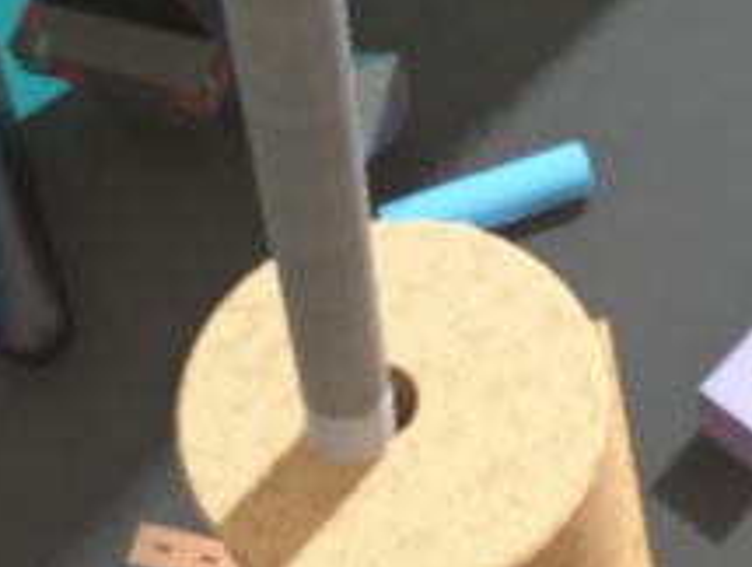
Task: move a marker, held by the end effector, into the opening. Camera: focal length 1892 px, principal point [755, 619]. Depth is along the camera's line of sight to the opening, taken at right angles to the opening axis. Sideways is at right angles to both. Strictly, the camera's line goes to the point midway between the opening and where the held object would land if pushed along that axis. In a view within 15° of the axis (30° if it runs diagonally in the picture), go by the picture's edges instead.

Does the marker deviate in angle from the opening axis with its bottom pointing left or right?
Left
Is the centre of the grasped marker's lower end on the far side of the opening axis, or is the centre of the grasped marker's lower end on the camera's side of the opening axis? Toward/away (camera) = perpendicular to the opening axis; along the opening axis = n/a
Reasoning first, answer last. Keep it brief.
Bottom at [351, 430], opening at [375, 401]
Gap along the axis ≈ 0.9 mm
Pushed straight in, it lands at [352, 433]
Its miss has a component of 21.2 px towards the camera
Scale that way ≈ 6.51 px/mm
Offset = 21.2 / 6.51 = 3.3 mm
=> Camera's side
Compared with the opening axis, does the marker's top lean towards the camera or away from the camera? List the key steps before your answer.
If it were straight, the marker would be seen about 28° from end-on
It's seen about 33° from end-on
Its top leans 33 - 28 = 5° away from the camera, so its bottom points towards the camera
=> Away
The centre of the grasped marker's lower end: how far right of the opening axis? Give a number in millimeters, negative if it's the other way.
-4.6
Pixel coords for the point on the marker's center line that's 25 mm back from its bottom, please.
[334, 323]
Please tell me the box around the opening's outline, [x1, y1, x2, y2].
[331, 362, 420, 441]
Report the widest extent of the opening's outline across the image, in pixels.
89
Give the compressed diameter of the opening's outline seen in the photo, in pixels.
78
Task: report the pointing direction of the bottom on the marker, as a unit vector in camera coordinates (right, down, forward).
[-0.10, 0.45, 0.89]
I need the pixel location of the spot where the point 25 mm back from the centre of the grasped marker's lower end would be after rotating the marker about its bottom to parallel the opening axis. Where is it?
[312, 344]
